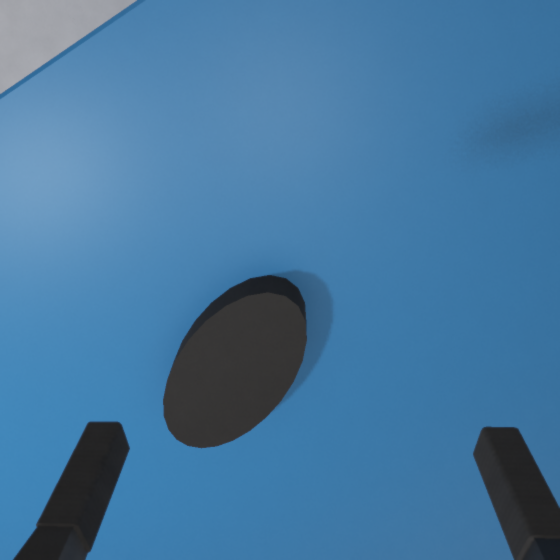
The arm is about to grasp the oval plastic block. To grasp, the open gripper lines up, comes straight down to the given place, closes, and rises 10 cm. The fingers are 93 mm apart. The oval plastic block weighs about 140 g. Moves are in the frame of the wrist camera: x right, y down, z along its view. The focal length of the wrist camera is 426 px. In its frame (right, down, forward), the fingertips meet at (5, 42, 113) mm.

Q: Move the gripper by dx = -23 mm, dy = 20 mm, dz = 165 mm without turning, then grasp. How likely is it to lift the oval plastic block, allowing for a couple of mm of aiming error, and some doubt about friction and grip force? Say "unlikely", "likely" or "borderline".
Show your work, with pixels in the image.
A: Open fingertips: (182, 374) and (323, 375)
Their height above the table: 8 mm
Way in: a finger hits the oval plastic block at (176, 380).
Answer: unlikely
